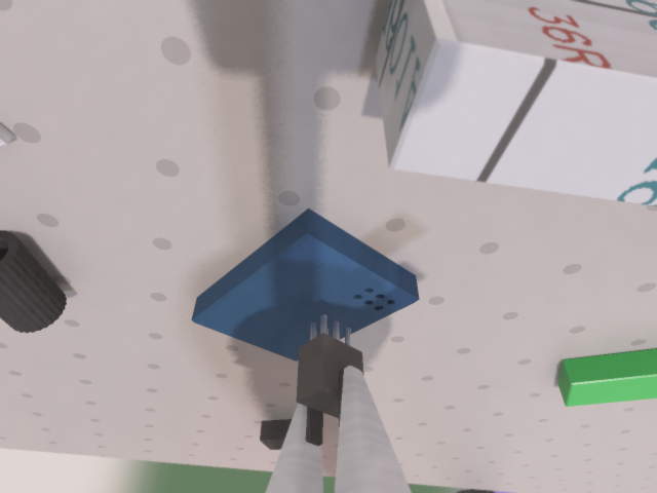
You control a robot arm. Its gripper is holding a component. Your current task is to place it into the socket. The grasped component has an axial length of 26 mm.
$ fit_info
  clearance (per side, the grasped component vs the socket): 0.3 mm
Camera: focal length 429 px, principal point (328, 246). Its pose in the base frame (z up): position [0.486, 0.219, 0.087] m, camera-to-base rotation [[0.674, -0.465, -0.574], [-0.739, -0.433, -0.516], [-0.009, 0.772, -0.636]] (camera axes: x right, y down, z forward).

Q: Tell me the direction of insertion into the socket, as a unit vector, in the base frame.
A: [0.00, 0.00, -1.00]
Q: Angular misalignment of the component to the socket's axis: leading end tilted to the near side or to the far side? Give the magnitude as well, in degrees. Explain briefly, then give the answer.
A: Leading end at (330, 326)
20 mm back along its center line: (331, 384)
If it were straight, that would be at (330, 387)
The difference has a component of 2.4 px to the near side
At about 1.34 px/mm, that's 2.4 / 1.34 = 1.8 mm
Its rear end leans asin(1.8 / 20) = 5° that way, so its leading end points to the far side
Final answer: 5° to the far side
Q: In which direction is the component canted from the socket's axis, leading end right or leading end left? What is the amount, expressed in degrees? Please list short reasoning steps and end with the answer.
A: Leading end at (330, 326)
20 mm back along its center line: (331, 384)
If it were straight, that would be at (330, 387)
The difference has a component of 1.3 px right
At about 3.44 px/mm, that's 1.3 / 3.44 = 0.4 mm
Its rear end leans asin(0.4 / 20) = 1° that way, so its leading end points left
Final answer: 1° left
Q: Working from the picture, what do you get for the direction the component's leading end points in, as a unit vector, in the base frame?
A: [-0.08, -0.05, -1.00]
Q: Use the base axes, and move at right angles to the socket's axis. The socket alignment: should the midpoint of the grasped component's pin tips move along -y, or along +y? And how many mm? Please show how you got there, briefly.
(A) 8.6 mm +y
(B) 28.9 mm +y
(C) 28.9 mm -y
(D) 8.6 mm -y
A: Move right ≈ 14.4 mm, along [0.72, -0.70, 0.00]
Move to the far side ≈ -2.1 mm, along [-0.70, -0.72, 0.00]
y: 14.4 × -0.7 + -2.1 × -0.72 = -8.6 mm
Final answer: D
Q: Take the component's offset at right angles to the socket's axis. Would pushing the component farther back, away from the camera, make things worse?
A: Yes
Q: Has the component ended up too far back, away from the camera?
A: Yes
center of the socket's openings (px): (374, 300)
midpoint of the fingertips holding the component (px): (331, 379)
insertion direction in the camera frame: [0.01, -0.77, 0.64]
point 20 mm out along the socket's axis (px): (378, 357)
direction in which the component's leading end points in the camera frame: [0.00, -0.71, 0.70]
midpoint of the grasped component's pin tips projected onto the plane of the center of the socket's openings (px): (330, 304)
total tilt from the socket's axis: 5°
